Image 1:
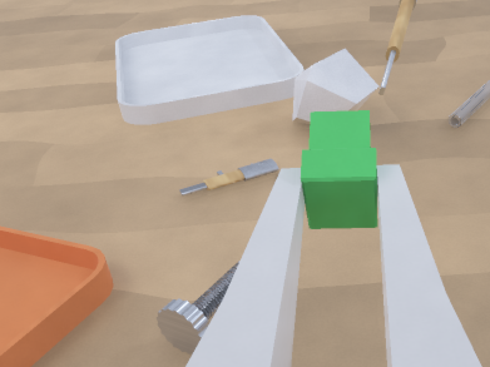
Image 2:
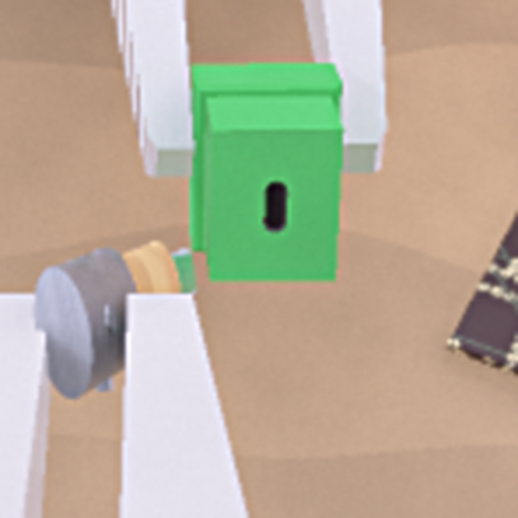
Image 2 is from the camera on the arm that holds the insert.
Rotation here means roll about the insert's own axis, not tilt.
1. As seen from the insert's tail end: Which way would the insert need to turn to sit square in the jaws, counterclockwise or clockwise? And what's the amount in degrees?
Clockwise, 10°

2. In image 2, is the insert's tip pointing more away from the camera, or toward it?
Away
